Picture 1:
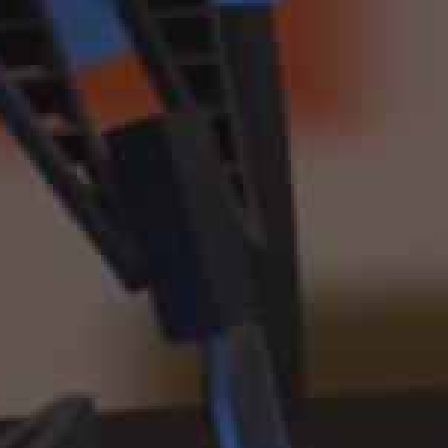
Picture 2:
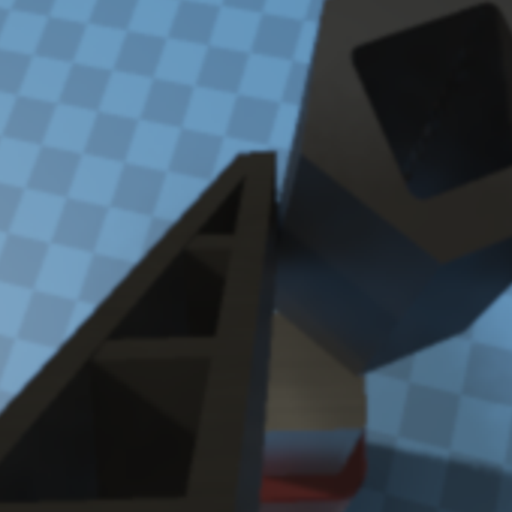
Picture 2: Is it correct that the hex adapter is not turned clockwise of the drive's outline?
Yes

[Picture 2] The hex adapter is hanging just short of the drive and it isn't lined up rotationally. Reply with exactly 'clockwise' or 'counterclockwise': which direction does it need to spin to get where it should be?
clockwise

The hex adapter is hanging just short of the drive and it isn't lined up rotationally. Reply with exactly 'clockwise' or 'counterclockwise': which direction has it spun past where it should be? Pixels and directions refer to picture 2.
counterclockwise

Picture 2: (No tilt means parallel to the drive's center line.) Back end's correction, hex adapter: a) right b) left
b

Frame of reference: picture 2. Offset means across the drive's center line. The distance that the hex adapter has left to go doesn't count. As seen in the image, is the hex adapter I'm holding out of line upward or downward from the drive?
upward

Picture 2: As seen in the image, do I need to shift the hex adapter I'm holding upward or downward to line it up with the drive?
downward

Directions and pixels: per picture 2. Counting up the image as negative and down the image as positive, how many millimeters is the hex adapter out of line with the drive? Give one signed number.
-11 mm

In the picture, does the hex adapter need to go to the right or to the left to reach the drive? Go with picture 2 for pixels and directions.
It needs to go to the left.

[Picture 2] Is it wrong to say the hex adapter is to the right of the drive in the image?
No

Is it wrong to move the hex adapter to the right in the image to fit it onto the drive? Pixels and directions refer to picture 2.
Yes
